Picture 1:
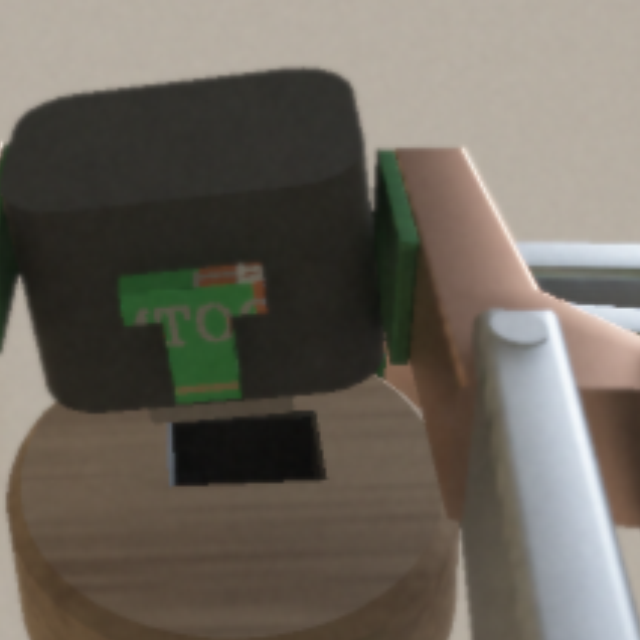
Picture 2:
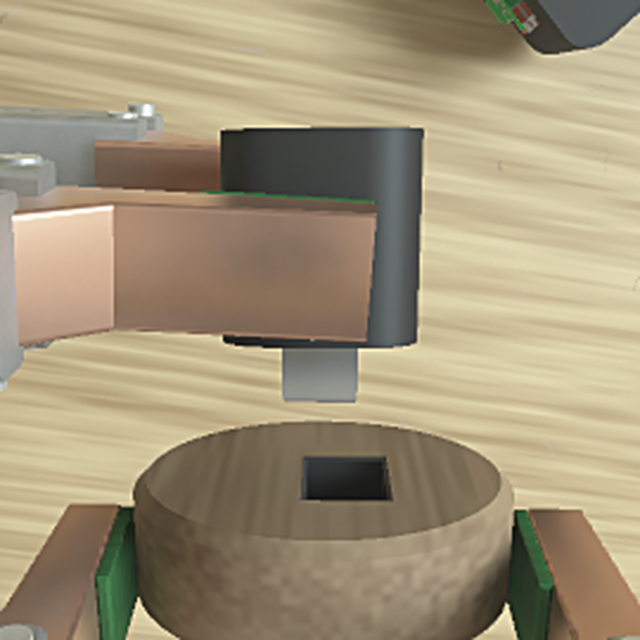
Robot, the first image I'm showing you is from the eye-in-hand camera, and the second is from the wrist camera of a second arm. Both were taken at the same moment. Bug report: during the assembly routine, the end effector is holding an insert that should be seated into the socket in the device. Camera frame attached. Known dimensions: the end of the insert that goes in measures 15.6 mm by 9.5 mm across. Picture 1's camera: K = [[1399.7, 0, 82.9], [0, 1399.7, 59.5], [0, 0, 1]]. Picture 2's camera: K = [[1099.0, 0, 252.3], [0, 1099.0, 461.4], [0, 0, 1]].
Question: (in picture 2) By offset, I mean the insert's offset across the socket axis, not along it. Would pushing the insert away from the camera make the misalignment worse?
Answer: Yes
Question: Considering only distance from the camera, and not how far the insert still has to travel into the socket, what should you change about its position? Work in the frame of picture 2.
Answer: Move it closer to the camera
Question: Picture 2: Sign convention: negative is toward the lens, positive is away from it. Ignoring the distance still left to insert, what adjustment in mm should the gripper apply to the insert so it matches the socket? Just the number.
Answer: -2.2
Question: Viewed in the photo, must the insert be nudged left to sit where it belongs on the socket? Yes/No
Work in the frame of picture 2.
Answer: No
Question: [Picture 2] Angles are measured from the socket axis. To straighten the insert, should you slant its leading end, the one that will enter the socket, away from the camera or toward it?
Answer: away
